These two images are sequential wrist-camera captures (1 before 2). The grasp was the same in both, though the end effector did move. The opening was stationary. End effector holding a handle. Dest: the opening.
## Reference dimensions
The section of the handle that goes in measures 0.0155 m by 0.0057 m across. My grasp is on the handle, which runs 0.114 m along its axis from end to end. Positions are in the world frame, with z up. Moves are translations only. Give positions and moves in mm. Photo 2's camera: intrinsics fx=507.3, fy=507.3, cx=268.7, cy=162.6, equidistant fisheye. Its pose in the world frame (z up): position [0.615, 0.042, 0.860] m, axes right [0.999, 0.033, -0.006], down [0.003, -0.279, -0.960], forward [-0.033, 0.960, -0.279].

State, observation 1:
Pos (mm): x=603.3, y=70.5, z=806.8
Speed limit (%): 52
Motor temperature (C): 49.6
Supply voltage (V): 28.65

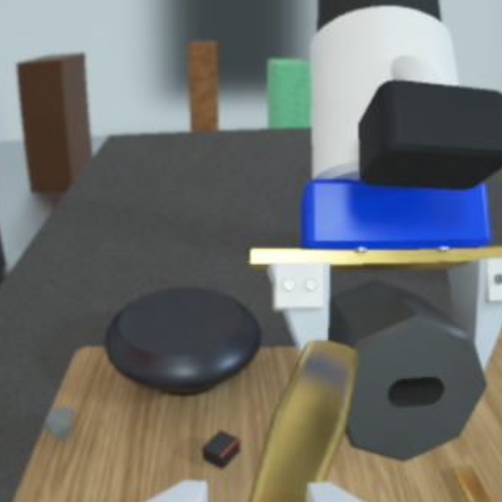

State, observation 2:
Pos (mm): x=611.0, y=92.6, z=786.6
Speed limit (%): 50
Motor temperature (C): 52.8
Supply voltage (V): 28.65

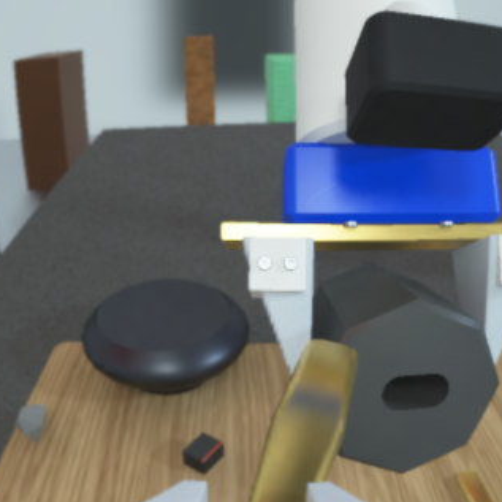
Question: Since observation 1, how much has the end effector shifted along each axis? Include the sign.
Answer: x=7.7, y=22.1, z=-20.2

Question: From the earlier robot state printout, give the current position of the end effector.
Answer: x=611.0, y=92.6, z=786.6

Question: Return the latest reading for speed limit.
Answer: 50%
